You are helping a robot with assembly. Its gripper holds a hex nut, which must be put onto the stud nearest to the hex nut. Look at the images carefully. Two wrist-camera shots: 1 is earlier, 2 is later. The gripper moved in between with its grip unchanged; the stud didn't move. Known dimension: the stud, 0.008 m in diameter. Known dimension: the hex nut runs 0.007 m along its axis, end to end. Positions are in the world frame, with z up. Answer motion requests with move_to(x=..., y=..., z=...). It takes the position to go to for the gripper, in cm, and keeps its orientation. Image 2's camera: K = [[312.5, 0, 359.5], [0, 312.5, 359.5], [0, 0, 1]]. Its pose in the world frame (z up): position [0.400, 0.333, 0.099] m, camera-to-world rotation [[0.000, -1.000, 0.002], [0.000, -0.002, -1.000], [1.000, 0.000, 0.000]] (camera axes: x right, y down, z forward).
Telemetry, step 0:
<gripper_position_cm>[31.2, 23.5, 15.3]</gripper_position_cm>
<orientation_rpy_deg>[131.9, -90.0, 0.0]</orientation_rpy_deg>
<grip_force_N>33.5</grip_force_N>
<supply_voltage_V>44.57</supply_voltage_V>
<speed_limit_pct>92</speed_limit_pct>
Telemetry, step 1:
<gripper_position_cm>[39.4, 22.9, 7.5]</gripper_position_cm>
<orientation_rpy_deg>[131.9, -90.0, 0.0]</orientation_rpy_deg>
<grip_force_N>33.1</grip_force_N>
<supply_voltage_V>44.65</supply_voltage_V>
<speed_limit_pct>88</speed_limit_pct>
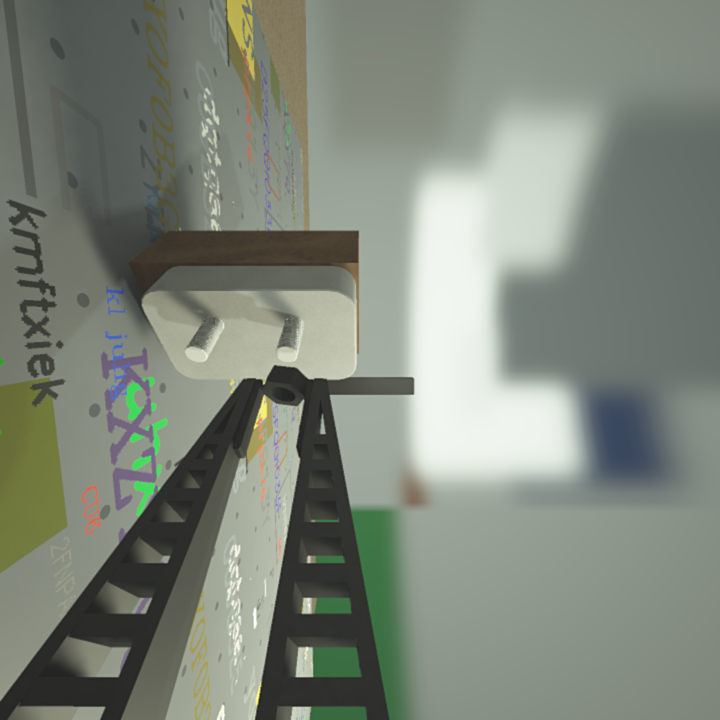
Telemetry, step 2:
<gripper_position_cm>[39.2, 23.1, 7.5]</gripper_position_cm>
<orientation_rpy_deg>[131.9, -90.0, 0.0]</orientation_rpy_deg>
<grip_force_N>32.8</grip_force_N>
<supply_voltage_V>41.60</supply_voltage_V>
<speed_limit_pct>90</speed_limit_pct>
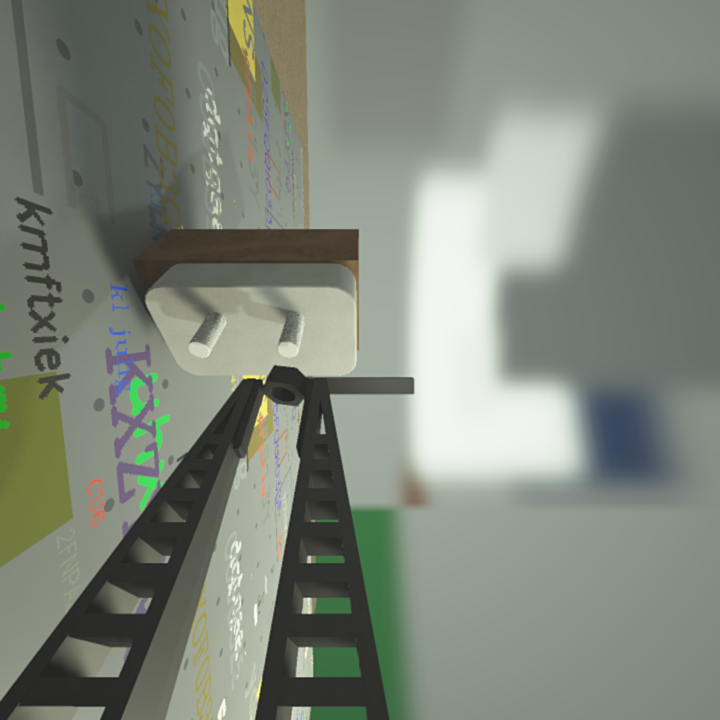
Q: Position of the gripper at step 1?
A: [39.4, 22.9, 7.5]
